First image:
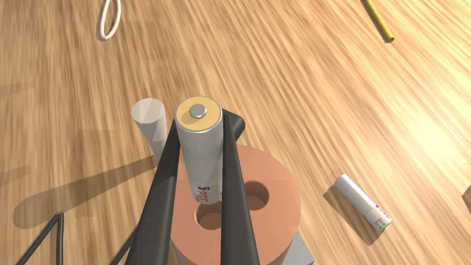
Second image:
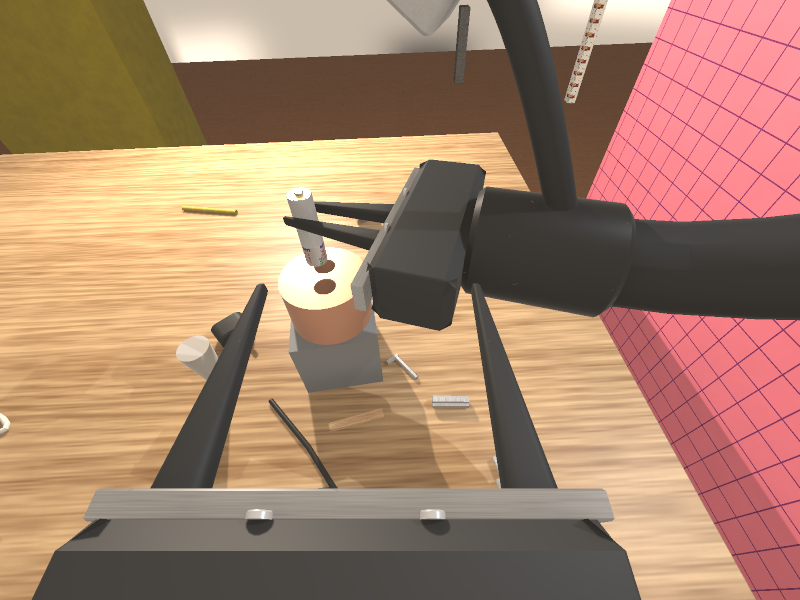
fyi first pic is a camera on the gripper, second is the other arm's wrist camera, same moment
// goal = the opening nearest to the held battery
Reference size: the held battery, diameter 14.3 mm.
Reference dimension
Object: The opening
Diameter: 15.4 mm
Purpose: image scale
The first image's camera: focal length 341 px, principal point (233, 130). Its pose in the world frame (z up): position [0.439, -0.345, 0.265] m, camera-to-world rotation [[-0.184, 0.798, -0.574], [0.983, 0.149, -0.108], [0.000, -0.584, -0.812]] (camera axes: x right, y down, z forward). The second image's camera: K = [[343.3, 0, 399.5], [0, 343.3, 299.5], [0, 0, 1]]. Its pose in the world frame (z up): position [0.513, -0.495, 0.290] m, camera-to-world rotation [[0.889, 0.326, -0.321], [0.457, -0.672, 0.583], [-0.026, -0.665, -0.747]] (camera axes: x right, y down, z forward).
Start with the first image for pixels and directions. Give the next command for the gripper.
It's lined up and straight, so guide it straight in.
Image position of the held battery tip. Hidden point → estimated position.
(208, 188)
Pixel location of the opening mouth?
(211, 213)
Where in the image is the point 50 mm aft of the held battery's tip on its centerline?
(198, 112)
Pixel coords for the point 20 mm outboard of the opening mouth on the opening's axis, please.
(209, 195)
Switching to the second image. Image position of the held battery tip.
(317, 260)
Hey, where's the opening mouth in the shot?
(325, 286)
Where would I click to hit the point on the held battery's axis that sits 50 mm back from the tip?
(298, 193)
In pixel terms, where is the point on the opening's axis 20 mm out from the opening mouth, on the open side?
(319, 266)
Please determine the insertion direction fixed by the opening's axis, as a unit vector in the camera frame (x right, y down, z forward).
[0.03, 0.66, 0.75]
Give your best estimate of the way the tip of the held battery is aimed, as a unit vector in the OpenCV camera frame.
[0.03, 0.67, 0.75]
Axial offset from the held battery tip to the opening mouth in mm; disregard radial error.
25.7 mm
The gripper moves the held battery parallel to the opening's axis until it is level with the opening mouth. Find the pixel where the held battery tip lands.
(324, 286)
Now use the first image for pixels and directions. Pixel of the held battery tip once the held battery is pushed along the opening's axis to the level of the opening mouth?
(211, 212)
